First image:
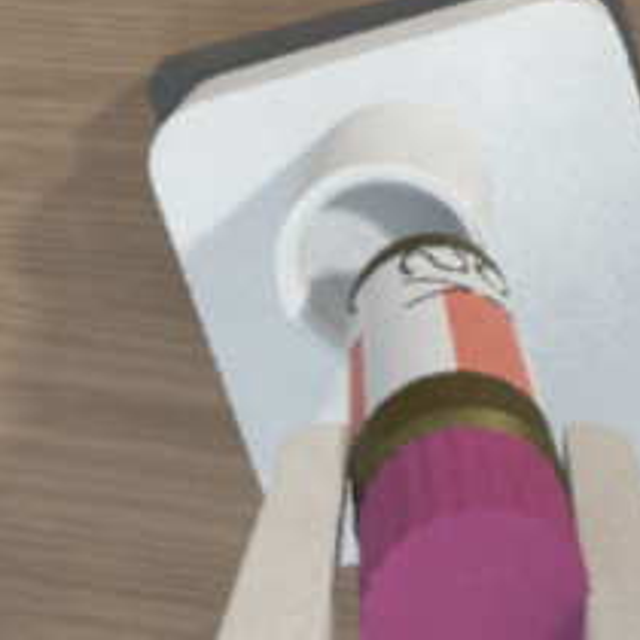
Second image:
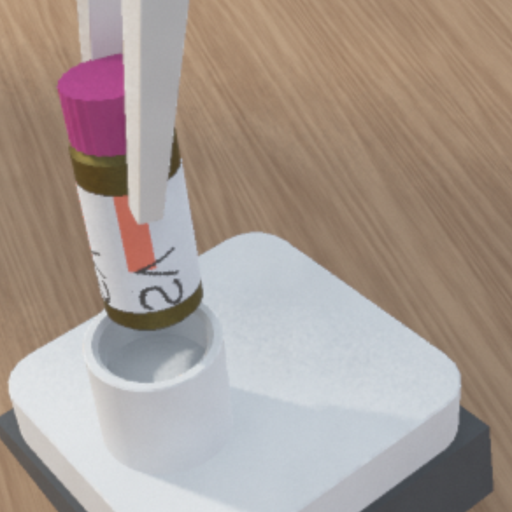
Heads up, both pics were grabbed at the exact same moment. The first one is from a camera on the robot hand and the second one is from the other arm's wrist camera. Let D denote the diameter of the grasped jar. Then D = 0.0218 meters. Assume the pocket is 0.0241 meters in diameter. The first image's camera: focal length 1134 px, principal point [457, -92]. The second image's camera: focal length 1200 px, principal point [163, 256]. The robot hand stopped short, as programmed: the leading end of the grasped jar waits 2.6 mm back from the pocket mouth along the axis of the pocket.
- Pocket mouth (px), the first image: [382, 270]
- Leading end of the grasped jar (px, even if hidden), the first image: [428, 302]
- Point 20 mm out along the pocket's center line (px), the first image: [365, 346]
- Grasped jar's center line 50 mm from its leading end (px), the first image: [470, 566]
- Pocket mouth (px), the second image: [152, 338]
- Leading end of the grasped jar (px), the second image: [155, 306]
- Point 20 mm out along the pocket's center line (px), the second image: [140, 269]
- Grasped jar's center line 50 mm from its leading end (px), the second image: [115, 103]
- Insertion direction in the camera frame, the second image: [0.12, 0.75, 0.65]
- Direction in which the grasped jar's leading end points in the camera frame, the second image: [0.15, 0.82, 0.55]
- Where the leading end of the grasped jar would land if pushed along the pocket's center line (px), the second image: [156, 314]
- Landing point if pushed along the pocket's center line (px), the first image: [429, 293]
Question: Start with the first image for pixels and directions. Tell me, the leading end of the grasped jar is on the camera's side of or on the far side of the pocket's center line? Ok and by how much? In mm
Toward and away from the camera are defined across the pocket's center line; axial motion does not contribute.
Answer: Far side, 2 mm
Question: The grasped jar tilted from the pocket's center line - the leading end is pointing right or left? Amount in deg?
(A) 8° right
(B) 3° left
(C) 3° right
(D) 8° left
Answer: D
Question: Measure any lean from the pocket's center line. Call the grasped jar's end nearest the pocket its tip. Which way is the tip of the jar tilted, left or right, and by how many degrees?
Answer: Left, 8 degrees
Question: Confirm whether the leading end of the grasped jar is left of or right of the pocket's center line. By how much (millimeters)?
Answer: Right, 7 mm
